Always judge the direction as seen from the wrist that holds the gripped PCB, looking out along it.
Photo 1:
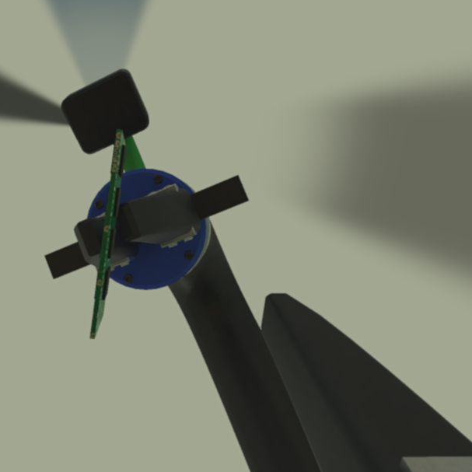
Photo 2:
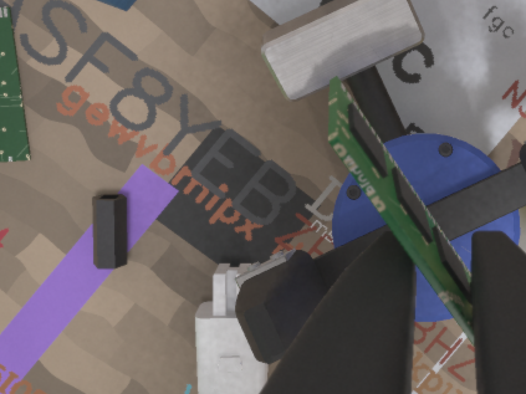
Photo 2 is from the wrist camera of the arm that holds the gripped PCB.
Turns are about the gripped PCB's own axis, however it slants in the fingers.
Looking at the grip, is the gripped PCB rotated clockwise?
No
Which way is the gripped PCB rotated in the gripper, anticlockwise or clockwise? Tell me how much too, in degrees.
30.3° anticlockwise
